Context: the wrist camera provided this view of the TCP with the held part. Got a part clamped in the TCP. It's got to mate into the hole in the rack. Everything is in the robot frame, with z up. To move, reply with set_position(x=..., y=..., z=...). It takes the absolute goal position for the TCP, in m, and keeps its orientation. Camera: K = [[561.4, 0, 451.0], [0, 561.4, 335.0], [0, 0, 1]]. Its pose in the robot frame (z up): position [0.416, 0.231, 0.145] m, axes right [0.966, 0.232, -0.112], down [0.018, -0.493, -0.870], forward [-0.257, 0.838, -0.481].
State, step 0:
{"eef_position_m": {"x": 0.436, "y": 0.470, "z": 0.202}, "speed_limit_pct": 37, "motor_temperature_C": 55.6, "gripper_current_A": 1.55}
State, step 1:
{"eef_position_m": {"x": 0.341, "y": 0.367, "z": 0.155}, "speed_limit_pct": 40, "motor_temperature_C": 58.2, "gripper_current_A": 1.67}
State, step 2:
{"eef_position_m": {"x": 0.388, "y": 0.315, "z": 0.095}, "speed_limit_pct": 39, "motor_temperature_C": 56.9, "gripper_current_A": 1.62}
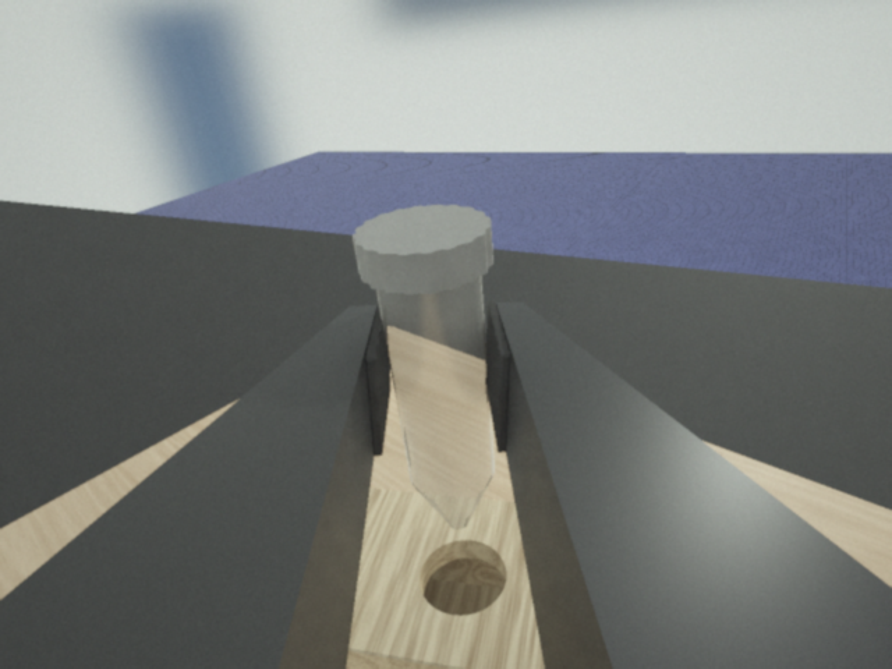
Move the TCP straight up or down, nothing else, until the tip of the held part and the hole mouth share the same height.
set_position(x=0.388, y=0.315, z=0.077)

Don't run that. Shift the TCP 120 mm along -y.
set_position(x=0.388, y=0.195, z=0.095)

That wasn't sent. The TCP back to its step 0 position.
set_position(x=0.436, y=0.470, z=0.202)
